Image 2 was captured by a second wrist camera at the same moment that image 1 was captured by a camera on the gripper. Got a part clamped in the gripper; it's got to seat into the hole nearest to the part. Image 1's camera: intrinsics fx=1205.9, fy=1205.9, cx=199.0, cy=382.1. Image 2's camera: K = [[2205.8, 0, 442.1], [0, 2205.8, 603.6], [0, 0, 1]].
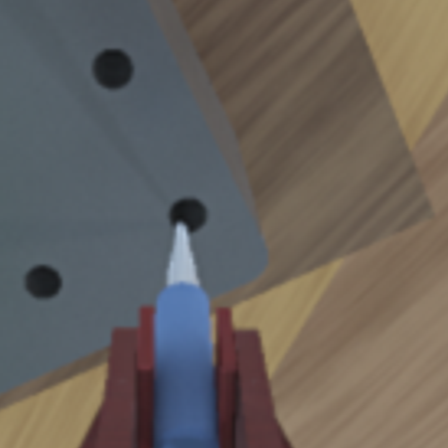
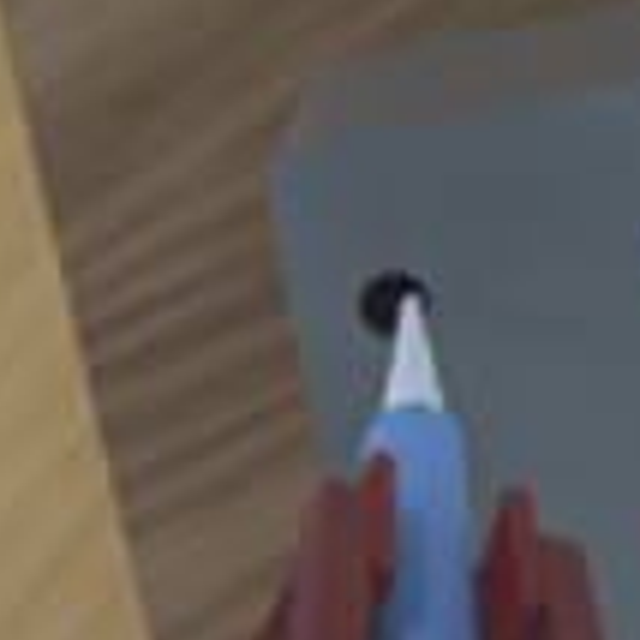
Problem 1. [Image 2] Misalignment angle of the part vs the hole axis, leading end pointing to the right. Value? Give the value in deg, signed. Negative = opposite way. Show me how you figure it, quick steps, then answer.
Leading end at (411, 302)
50 mm back along its center line: (415, 483)
If it were straight, that would be at (401, 435)
The difference has a component of 13.9 px to the right
At about 11.22 px/mm, that's 13.9 / 11.22 = 1.2 mm
Its rear end leans asin(1.2 / 50) = 1° that way, so its leading end points to the left
So: -1

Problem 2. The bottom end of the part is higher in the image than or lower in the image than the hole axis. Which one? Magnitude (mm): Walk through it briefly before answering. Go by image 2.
Leading end at (411, 302), hole at (394, 306)
Gap along the axis ≈ 2.2 mm
Pushed straight in, it lands at (411, 298)
Its miss has a component of 8.5 px toward the top of the picture
Scale that way ≈ 8.86 px/mm
Offset = 8.5 / 8.86 = 1.0 mm
So: 1.0 mm higher

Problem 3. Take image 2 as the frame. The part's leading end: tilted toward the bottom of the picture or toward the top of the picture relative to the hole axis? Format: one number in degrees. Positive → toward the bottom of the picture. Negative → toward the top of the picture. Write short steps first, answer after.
Leading end at (411, 302)
50 mm back along its center line: (415, 483)
If it were straight, that would be at (401, 435)
The difference has a component of 48.9 px toward the bottom of the picture
At about 10.72 px/mm, that's 48.9 / 10.72 = 4.6 mm
Its rear end leans asin(4.6 / 50) = 5° that way, so its leading end points toward the top of the picture
So: -5
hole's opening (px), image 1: (188, 215)
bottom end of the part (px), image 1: (181, 226)
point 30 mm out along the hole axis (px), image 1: (198, 281)
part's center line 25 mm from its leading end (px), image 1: (182, 271)
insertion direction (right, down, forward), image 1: [-0.07, -0.52, 0.85]
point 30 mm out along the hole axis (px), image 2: (387, 379)
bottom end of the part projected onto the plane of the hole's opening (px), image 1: (180, 222)

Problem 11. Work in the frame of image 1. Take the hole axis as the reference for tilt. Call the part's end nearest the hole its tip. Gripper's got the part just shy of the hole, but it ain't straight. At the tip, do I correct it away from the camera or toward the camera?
Toward

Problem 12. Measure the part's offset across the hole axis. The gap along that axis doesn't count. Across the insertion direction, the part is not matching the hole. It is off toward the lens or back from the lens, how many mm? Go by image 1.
Back from the lens, 1.2 mm.
